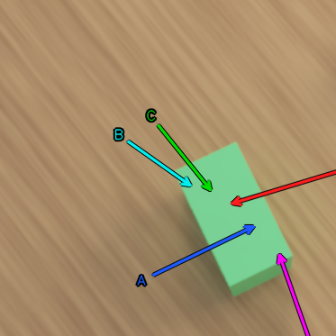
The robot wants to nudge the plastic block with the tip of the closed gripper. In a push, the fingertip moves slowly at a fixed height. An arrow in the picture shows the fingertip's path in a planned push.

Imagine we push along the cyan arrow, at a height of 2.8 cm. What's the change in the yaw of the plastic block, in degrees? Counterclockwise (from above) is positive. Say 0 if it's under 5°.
0

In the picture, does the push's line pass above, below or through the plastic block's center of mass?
Through it

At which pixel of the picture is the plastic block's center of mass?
[234, 222]

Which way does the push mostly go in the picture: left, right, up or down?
right

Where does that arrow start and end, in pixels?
From [128, 141] to [189, 185]
